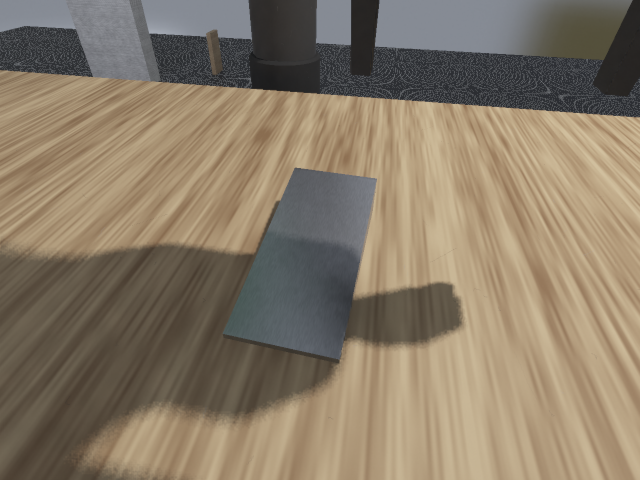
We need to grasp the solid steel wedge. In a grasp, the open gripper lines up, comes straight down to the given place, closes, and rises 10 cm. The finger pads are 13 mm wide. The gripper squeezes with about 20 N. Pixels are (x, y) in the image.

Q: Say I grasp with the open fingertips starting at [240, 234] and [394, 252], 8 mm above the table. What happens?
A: It's held firmly, and lifts cleanly.
